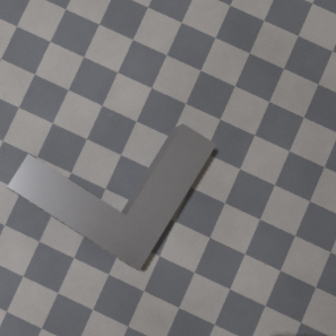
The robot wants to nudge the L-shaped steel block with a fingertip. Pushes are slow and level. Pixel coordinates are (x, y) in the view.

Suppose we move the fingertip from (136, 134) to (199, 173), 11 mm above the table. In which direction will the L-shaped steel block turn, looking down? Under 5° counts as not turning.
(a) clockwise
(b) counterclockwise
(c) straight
a
